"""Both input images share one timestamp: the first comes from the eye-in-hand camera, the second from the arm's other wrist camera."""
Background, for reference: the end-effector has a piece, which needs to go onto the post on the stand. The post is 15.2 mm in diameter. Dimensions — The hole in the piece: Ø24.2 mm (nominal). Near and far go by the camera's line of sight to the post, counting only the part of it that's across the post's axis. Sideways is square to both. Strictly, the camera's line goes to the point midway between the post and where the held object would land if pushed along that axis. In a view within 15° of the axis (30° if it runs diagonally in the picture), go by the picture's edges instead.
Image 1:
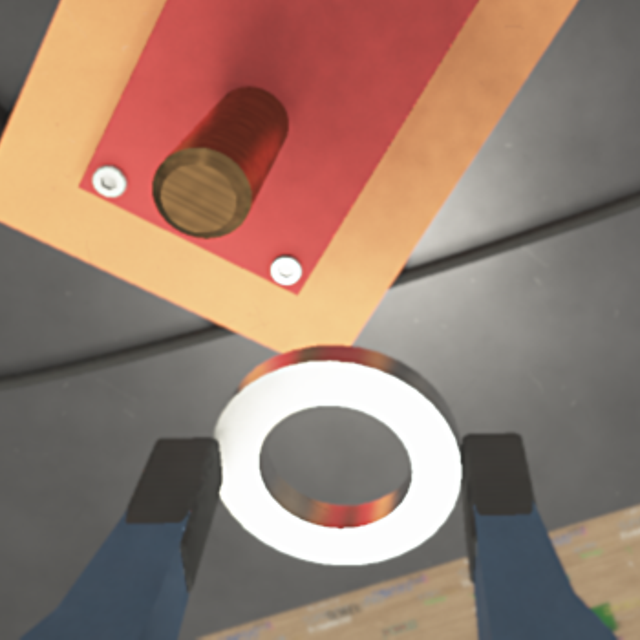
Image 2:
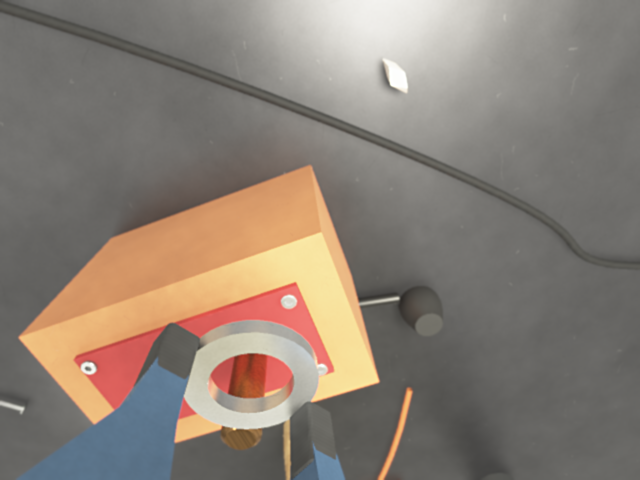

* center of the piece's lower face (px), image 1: [341, 446]
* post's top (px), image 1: [198, 199]
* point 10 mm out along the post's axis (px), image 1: [181, 224]
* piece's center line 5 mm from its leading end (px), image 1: [335, 467]
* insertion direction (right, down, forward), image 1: [-0.07, -0.39, 0.92]
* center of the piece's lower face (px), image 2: [252, 370]
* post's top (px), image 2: [240, 439]
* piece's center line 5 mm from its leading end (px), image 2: [251, 383]
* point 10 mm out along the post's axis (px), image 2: [237, 464]
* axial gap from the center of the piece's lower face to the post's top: 11.4 mm
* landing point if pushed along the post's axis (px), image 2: [255, 345]
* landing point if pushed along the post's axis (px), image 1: [346, 403]
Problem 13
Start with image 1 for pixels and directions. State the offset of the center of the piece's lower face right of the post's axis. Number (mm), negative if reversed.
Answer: 32.2
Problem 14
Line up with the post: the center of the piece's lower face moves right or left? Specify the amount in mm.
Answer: 32.2 mm left
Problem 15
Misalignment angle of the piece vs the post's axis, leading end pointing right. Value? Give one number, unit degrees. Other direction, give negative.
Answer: 5.4
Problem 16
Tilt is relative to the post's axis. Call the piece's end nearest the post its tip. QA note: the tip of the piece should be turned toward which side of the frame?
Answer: Left
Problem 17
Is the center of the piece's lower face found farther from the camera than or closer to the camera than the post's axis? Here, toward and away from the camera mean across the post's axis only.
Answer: farther
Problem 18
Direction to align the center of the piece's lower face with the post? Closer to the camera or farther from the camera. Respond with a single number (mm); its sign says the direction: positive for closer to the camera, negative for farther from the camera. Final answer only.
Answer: 29.5
